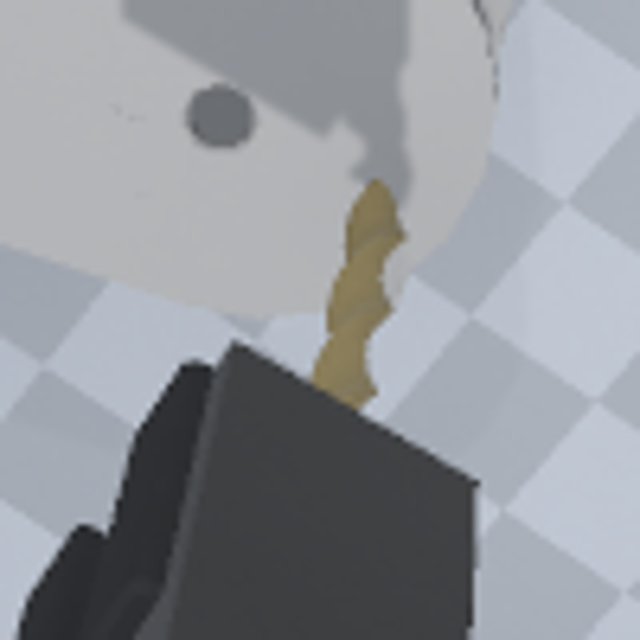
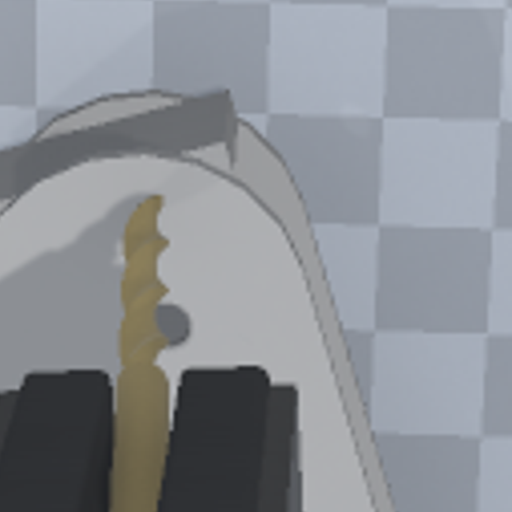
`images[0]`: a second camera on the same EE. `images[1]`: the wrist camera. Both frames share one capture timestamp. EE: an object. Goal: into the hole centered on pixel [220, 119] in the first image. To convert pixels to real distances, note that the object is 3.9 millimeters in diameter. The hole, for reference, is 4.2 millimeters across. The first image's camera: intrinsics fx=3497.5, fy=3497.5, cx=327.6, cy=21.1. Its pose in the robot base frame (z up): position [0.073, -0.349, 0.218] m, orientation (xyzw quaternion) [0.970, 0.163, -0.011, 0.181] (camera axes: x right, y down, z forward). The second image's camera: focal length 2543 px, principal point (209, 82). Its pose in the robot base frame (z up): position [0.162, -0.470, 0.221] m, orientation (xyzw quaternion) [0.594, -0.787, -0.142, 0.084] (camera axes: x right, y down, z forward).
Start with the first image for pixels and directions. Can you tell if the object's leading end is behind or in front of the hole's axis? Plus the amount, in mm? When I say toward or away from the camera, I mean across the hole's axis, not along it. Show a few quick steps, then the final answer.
The first image: leading end at (382, 207), hole at (220, 119)
The second image: leading end at (147, 211), hole at (166, 327)
Let g be the gap along the axis, d the offset away from the first image's camera, and s the offset to the right in the first image
s ≈ 11.0 mm
In the first image it looks 2.4 mm out along the axis: 0.39 g + 0.92 d - 0.06 s = 2.4
In the second image it looks -9.6 mm out along the axis: 0.42 g - 0.45 d - 0.79 s = -9.6
Solving: g = 1.0 mm, d = 2.9 mm
=> behind, 2.9 mm
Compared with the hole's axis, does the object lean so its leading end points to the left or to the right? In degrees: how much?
right, 1 deg
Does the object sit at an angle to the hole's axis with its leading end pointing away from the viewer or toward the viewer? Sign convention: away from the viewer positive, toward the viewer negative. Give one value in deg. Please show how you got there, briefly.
Leading end at (382, 207)
20 mm back along its center line: (349, 359)
If it were straight, that would be at (359, 346)
The difference has a component of 15.1 px away from the viewer
At about 15.84 px/mm, that's 15.1 / 15.84 = 1.0 mm
Its back end leans asin(1.0 / 20) = 3° that way, so its leading end points toward the viewer
=> -3
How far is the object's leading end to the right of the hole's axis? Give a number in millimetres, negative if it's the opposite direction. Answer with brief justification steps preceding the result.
Leading end at (382, 207), hole at (220, 119)
Gap along the axis ≈ 1.1 mm
Pushed straight in, it lands at (383, 200)
Its miss has a component of 176.6 px to the right
Scale that way ≈ 16.03 px/mm
Offset = 176.6 / 16.03 = 11.0 mm
=> 11.0
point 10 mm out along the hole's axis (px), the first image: (202, 181)
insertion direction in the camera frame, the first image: [0.08, -0.35, 0.93]
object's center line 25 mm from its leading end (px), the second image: (143, 333)
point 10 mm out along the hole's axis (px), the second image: (160, 377)
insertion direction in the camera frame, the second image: [0.04, -0.32, 0.95]
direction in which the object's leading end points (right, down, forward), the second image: [-0.01, -0.32, 0.95]
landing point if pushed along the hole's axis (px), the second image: (147, 206)
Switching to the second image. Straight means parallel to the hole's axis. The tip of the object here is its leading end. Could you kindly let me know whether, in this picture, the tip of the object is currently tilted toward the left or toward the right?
The tip is tilted toward the left.
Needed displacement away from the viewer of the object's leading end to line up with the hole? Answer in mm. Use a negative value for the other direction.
11.0
